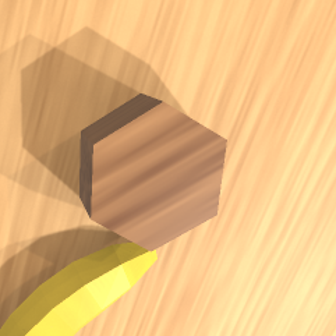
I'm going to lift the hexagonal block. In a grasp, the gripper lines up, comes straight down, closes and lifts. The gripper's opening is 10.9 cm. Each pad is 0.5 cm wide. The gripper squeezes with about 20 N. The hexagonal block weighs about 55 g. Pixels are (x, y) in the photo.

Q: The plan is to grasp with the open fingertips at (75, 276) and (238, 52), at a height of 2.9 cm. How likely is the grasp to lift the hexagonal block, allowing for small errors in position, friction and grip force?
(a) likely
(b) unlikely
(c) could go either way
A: a
